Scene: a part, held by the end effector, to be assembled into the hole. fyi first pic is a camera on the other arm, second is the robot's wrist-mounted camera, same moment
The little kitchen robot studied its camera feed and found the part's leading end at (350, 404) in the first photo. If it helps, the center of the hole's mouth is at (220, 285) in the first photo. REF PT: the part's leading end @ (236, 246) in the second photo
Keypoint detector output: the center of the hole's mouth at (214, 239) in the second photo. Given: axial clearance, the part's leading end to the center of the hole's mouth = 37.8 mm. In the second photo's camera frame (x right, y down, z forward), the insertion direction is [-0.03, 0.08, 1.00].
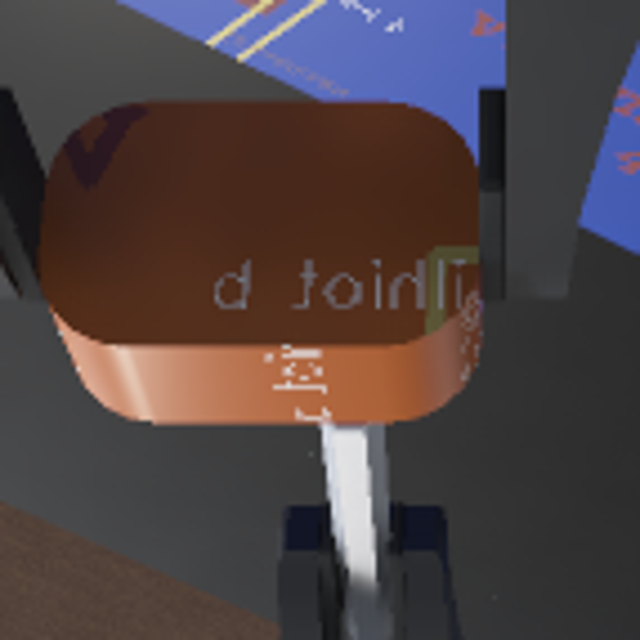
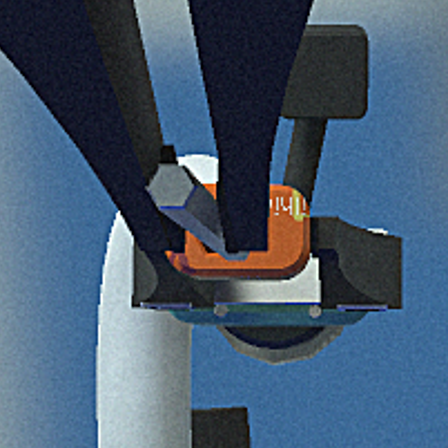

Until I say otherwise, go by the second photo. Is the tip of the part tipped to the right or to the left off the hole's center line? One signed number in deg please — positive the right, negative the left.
2
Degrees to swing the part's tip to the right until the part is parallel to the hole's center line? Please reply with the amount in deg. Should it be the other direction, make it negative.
-2
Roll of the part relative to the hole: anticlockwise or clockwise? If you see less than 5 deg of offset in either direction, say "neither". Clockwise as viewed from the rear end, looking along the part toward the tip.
neither
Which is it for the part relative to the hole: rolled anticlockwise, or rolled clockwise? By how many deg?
2 deg anticlockwise
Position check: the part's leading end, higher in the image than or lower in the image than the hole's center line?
Lower
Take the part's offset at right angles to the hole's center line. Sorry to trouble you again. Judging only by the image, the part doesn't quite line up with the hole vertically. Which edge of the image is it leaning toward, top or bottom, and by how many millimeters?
Bottom, 5.4 mm
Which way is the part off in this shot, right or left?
It's off to the right.
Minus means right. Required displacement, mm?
8.3 mm
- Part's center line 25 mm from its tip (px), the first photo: (358, 493)
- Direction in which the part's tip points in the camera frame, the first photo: [0.03, -0.42, -0.91]
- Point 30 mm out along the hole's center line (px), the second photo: (199, 223)
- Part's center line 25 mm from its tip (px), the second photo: (220, 231)
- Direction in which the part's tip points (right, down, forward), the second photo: [0.00, 0.08, 1.00]
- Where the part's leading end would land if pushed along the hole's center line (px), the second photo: (250, 263)
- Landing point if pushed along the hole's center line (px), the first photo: (321, 229)
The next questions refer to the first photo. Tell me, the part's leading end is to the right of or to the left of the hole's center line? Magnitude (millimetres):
9.4 mm right
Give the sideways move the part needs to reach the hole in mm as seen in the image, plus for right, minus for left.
-9.4 mm
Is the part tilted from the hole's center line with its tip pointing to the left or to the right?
Right
